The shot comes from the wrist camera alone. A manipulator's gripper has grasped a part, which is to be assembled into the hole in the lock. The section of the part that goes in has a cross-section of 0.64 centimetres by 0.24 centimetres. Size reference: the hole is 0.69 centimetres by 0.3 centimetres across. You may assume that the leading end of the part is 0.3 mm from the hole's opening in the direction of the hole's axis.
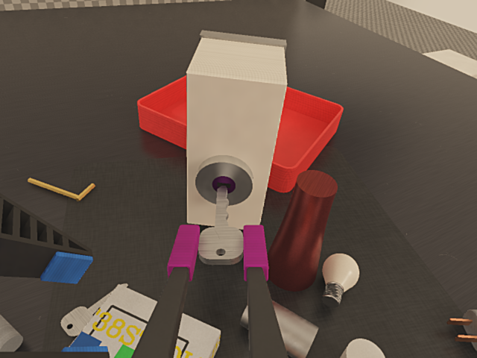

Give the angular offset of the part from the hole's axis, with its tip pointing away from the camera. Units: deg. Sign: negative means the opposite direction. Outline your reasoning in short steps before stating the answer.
Tip at [223, 187]
50 mm back along its center line: [220, 261]
If it were straight, that would be at [211, 268]
The difference has a component of 7.3 px closer to the camera
At about 1.47 px/mm, that's 7.3 / 1.47 = 5.0 mm
Its rear end leans asin(5.0 / 50) = 6° that way, so its tip points farther from the camera
Answer: 6

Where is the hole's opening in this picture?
[223, 185]

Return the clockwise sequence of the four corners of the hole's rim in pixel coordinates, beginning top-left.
[217, 182], [230, 183], [230, 188], [217, 186]

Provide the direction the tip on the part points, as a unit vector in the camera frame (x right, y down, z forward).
[-0.01, -0.57, 0.82]

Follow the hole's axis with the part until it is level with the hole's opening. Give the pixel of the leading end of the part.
[223, 186]
